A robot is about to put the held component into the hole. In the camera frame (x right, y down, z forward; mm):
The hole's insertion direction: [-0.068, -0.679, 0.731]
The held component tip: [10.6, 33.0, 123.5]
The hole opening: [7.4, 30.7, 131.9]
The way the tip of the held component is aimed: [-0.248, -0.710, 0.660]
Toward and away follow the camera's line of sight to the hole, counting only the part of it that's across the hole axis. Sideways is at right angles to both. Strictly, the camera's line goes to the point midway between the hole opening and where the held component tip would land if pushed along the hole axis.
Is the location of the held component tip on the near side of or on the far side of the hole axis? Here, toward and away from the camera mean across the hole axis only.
Near side
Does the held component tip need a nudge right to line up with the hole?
No
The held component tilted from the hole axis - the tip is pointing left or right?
Left
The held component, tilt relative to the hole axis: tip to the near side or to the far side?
Near side
